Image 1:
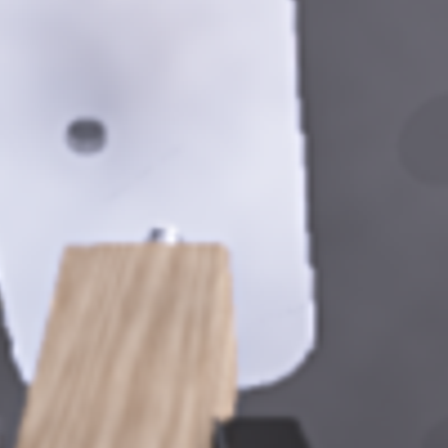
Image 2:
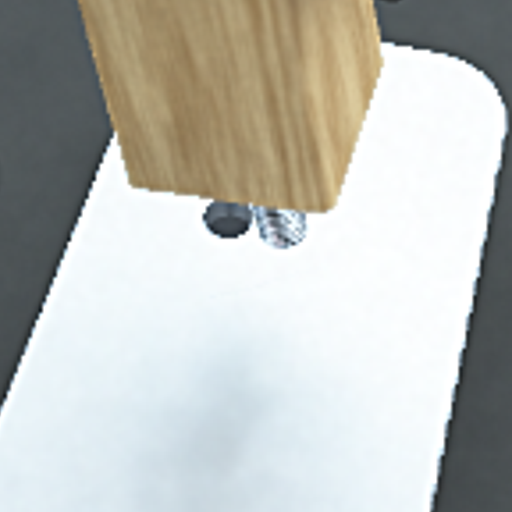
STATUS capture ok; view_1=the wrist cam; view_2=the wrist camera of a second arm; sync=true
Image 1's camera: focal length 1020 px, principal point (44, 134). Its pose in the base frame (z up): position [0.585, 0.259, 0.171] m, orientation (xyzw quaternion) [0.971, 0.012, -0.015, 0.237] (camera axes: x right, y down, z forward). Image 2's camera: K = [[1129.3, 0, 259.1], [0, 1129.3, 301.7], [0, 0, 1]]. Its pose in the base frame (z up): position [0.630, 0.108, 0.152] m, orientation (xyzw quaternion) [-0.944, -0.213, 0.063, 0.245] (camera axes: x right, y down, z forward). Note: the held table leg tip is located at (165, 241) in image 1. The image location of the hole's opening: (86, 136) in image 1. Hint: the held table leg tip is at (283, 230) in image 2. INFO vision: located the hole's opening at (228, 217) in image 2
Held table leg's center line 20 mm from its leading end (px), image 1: (150, 319)
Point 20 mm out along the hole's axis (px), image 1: (86, 200)
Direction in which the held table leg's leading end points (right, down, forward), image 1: [0.21, -0.43, 0.88]
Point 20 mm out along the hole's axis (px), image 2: (222, 125)
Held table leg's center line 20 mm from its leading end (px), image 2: (256, 111)
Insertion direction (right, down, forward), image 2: [0.01, 0.49, 0.87]
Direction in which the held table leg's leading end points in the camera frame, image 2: [0.16, 0.56, 0.81]
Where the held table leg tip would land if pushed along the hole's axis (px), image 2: (283, 300)
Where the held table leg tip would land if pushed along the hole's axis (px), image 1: (158, 185)

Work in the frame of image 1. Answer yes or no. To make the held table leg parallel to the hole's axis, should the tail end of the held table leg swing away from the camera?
Yes

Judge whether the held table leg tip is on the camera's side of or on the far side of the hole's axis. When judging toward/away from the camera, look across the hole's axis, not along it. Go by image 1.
Far side

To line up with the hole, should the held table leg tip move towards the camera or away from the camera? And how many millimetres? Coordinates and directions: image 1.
9.9 mm towards

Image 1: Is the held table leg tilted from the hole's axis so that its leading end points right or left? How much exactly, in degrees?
10° right
